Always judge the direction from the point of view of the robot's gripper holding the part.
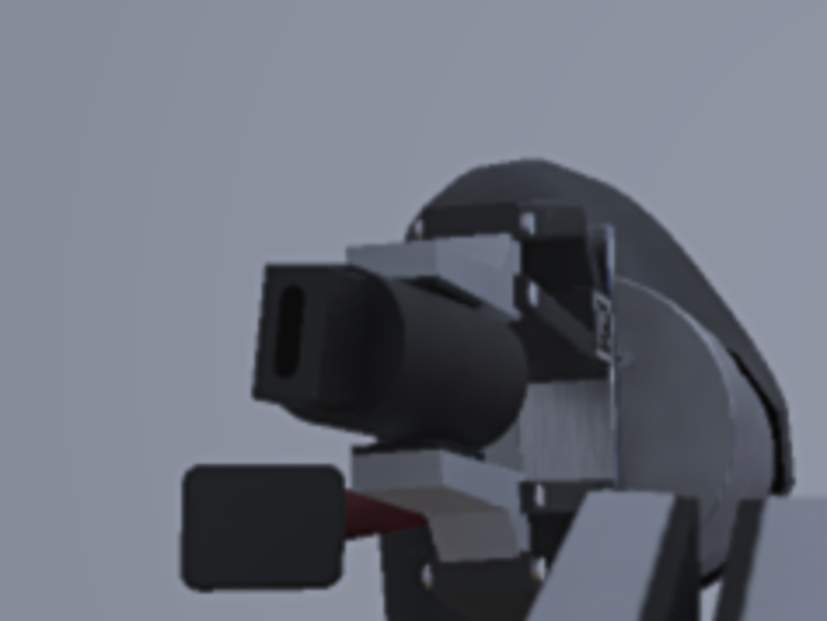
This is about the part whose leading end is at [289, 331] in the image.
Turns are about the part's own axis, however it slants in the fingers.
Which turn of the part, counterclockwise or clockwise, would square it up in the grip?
clockwise

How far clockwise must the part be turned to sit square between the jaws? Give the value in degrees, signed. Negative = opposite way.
7
